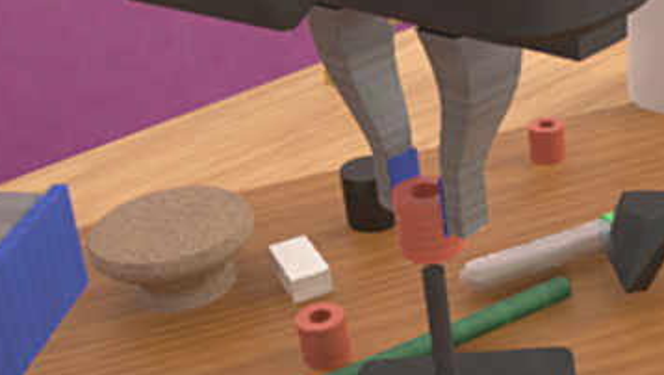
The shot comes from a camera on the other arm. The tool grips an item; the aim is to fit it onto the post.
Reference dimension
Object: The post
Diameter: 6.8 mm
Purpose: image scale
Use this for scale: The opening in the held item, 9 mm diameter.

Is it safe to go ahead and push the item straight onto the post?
Yes. It's lined up and straight, so push it straight on.

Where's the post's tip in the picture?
(432, 270)

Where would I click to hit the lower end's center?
(432, 247)

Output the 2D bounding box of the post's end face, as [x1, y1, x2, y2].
[421, 263, 444, 276]

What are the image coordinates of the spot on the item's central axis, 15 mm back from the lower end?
(426, 200)

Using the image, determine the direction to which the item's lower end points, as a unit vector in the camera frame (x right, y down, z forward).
[0.08, 0.85, 0.52]

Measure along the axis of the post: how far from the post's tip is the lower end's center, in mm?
8 mm

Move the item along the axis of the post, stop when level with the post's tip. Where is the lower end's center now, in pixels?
(435, 270)
